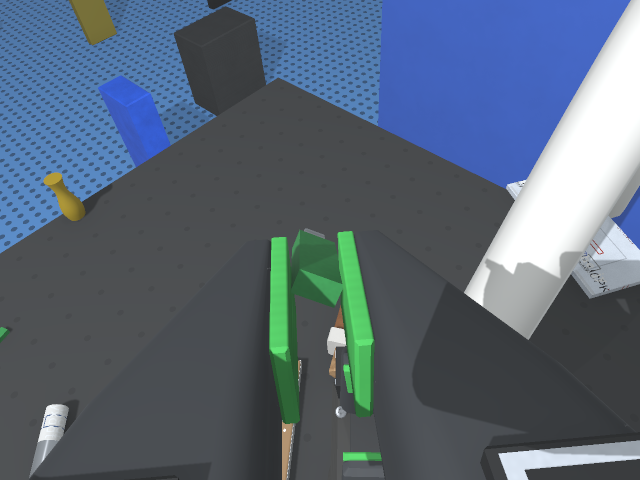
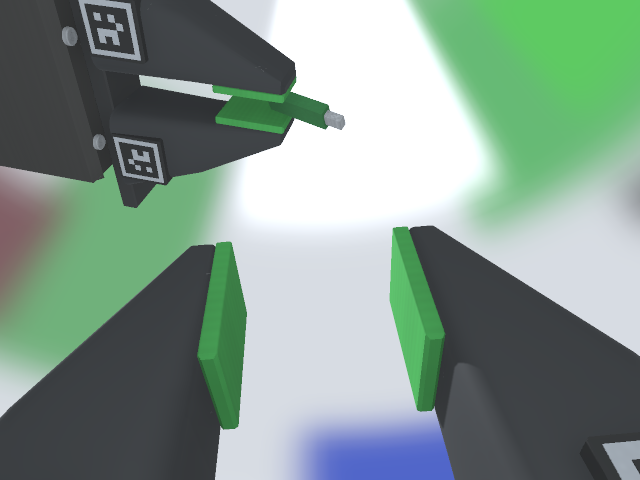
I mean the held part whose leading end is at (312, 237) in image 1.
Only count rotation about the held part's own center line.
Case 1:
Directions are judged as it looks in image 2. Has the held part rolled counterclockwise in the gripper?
yes

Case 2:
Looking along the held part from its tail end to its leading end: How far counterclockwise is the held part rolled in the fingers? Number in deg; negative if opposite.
-26

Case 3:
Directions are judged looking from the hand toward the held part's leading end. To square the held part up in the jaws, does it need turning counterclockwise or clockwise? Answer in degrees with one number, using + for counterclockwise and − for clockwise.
26

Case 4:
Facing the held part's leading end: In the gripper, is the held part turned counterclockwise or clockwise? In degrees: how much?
counterclockwise, 26°
